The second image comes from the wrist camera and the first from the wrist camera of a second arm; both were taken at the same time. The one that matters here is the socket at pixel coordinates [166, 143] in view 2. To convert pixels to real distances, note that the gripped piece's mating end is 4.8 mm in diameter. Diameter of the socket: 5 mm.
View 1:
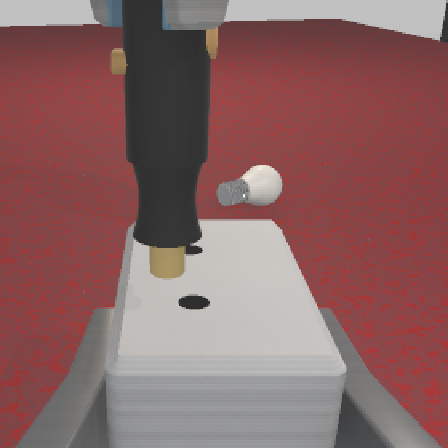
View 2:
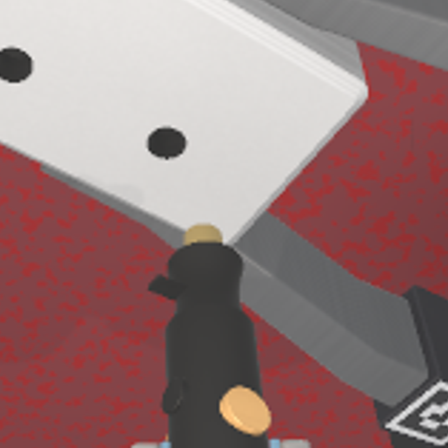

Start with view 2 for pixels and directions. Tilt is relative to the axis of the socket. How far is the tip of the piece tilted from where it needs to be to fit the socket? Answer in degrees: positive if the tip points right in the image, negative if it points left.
-2°
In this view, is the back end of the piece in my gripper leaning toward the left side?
No
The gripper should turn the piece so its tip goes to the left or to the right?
So the tip goes to the right.
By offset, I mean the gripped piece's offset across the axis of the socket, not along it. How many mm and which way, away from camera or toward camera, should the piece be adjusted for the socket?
8 mm toward the camera.
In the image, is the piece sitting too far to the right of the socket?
Yes
